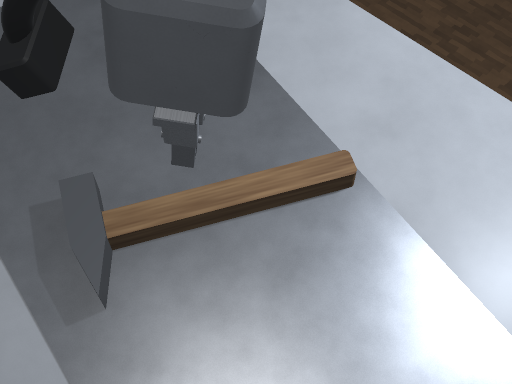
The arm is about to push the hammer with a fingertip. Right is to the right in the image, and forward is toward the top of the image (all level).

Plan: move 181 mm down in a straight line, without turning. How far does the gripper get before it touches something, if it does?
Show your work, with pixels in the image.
Path of the gripper's tip: (184, 154) to (205, 278)
Height above the table: 161 mm to -20 mm
After 162 mm, a finger hits the table at (211, 272).
Answer: About 162 mm
